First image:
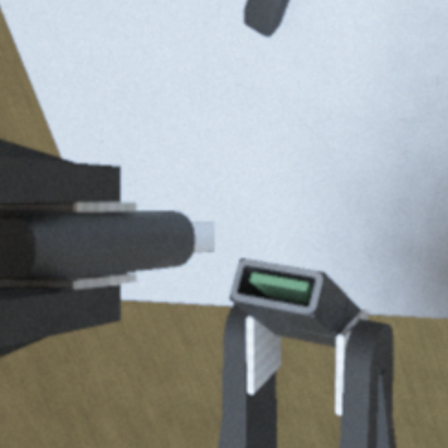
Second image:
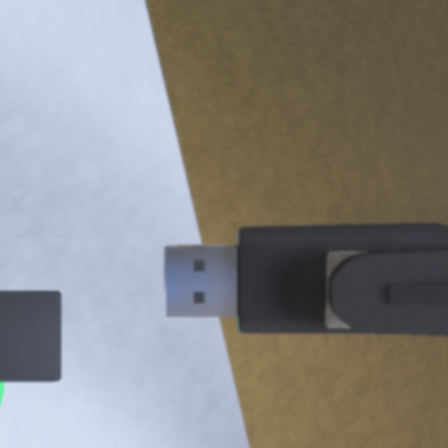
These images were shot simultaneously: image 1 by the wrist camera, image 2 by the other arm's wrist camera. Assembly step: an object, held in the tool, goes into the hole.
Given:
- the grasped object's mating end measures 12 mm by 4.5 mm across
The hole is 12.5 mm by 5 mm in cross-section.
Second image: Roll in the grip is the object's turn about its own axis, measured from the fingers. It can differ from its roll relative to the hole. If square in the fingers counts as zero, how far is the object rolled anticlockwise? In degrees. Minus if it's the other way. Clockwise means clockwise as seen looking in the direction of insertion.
0
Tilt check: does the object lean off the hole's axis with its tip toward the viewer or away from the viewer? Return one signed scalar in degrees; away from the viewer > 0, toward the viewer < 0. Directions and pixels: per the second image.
20
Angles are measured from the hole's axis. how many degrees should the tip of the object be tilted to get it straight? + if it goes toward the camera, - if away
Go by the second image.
+20°
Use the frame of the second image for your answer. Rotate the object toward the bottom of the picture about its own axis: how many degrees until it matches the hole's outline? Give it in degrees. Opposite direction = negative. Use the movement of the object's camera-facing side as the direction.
-8
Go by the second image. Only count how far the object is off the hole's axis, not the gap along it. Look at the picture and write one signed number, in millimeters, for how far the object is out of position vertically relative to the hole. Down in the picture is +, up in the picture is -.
-9 mm
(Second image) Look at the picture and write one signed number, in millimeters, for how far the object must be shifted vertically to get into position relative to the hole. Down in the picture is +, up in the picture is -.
+9 mm
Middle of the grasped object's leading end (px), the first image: [179, 235]
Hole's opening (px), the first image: [275, 285]
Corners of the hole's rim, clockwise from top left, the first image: [243, 264], [316, 277], [309, 308], [235, 294]
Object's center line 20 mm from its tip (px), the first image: [110, 239]
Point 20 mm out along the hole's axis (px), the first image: [231, 247]
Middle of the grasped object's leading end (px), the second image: [164, 280]
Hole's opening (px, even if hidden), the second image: [56, 335]
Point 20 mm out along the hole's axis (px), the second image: [172, 334]
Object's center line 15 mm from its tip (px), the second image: [256, 280]
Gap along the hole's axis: 19 mm
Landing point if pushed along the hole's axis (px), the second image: [55, 280]
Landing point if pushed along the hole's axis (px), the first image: [224, 272]
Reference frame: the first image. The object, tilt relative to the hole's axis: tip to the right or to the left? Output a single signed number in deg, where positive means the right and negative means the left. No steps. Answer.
6
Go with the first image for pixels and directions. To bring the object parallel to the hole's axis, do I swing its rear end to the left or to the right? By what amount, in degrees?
6° right
